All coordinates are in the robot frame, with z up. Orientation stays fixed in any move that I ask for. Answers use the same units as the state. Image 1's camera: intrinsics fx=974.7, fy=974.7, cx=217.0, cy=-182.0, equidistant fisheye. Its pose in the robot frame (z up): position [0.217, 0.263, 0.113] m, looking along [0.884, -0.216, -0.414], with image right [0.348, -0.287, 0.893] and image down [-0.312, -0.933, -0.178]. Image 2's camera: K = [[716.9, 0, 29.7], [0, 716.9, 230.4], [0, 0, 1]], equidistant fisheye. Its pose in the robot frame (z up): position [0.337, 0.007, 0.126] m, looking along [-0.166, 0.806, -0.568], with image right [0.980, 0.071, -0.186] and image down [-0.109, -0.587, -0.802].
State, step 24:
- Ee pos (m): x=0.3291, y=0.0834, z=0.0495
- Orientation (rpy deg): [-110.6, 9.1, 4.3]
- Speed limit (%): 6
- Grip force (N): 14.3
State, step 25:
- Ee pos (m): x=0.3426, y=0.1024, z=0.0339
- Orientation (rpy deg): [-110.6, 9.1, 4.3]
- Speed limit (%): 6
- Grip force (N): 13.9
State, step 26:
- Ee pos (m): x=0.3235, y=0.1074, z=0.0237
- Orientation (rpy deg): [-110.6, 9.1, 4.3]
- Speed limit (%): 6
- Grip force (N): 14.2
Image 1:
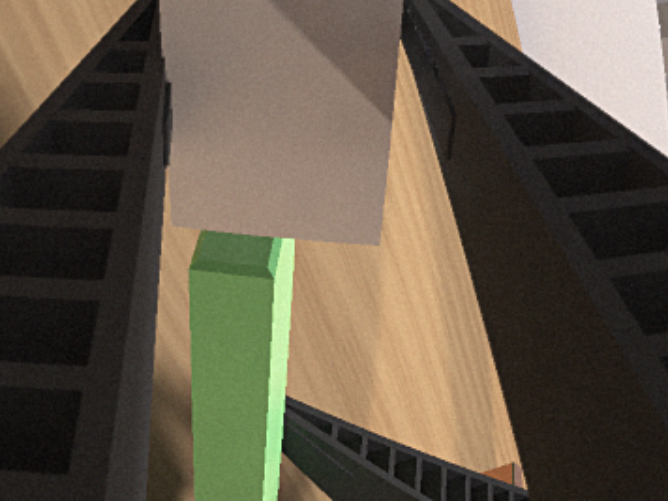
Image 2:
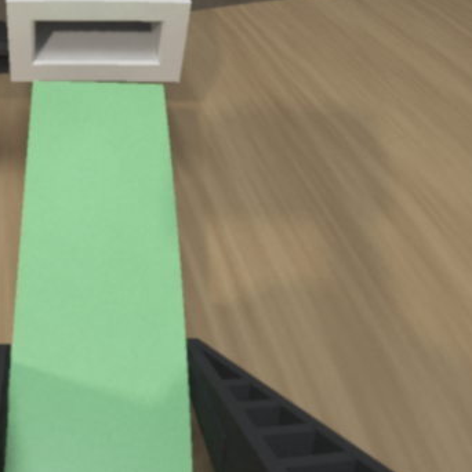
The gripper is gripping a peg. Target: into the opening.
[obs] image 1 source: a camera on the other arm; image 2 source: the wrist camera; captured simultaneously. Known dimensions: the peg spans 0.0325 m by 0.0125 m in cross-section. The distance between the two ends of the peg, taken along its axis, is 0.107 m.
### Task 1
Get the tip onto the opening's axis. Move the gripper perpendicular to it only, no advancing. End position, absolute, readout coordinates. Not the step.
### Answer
x=0.3252, y=0.1055, z=0.0301
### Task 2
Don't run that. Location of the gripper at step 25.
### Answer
x=0.3426, y=0.1024, z=0.0339
